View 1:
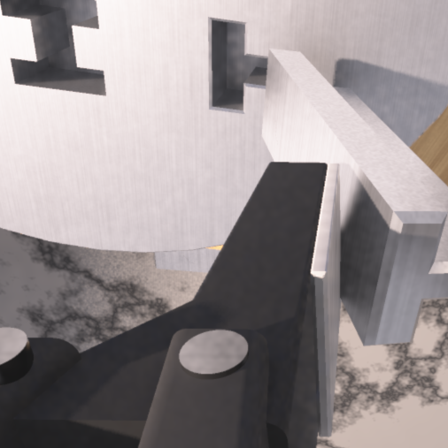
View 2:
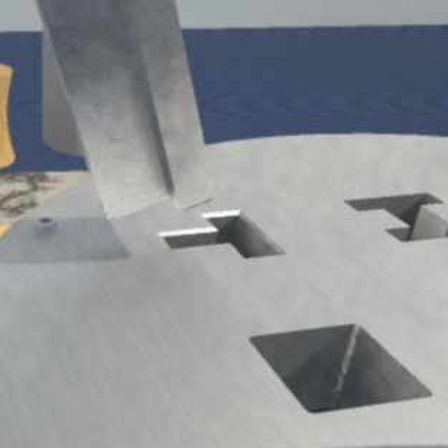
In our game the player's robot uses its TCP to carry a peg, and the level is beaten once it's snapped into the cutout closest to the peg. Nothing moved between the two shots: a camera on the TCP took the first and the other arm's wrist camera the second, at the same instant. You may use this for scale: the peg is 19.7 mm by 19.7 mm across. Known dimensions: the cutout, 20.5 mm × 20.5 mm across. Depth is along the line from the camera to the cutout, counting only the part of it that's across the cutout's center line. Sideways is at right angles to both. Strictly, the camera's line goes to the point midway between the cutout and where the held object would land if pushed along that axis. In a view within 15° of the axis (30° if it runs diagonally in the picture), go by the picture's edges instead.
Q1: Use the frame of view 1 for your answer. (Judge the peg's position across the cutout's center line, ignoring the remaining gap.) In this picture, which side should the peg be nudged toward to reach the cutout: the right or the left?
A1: It should be nudged toward the left.
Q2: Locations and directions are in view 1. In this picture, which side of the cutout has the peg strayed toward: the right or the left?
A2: It has strayed toward the right.
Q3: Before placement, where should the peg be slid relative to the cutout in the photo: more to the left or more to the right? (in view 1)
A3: It should be slid more to the left.
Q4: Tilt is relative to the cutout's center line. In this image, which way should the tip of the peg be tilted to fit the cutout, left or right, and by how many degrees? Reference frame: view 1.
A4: Right, 17 degrees
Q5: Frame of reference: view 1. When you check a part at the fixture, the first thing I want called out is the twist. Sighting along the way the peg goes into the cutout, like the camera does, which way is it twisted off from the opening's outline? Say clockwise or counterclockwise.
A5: clockwise
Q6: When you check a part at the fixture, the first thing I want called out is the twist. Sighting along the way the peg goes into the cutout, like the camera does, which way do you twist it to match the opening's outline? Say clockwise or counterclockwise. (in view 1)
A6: counterclockwise
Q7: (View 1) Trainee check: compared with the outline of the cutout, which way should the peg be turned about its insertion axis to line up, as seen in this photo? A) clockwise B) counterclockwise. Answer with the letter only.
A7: B
